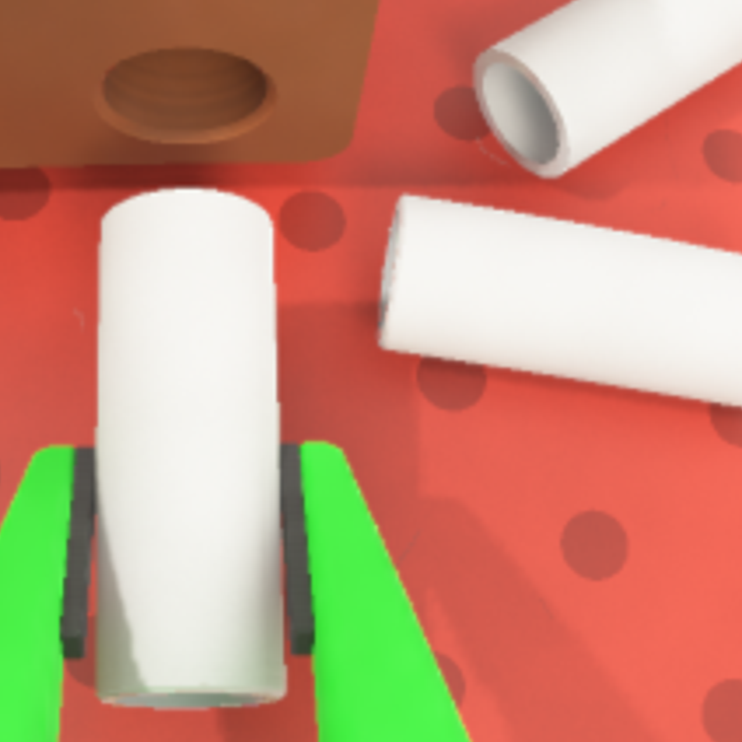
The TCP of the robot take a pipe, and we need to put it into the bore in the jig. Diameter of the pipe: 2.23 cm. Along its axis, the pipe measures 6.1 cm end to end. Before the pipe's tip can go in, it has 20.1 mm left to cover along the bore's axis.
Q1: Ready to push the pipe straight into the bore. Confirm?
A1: Yes. It's lined up and straight, so guide it straight in.
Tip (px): (186, 229)
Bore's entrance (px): (185, 98)
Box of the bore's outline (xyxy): [102, 53, 267, 139]
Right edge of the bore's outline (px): (267, 98)
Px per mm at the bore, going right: 7.3
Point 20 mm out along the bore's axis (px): (185, 228)
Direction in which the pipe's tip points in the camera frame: [-0.02, -0.97, 0.26]
